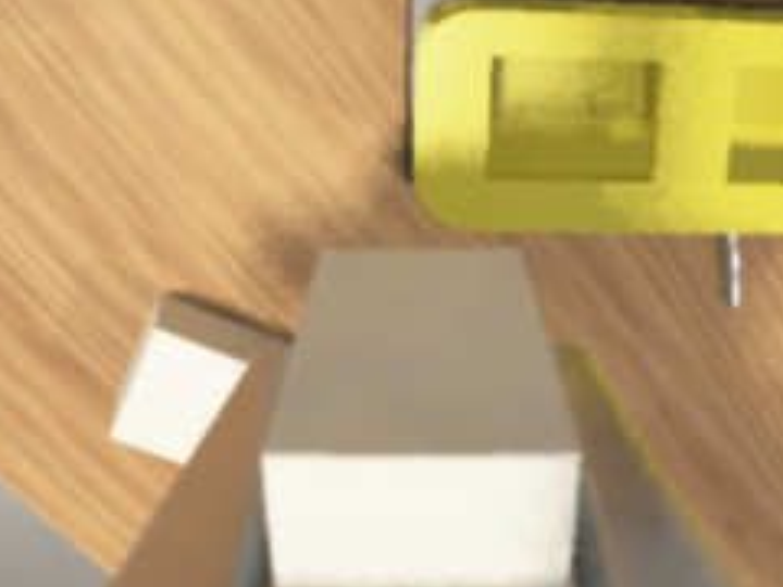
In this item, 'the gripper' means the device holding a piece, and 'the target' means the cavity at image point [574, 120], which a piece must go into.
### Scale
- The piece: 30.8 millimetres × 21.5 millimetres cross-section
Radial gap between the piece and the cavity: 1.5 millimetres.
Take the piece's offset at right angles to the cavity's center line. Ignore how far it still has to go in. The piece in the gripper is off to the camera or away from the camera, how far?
Away from the camera, 12.9 mm.

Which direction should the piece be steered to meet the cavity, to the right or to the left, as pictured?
It should be steered to the right.

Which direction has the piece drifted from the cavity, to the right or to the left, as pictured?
It has drifted to the left.
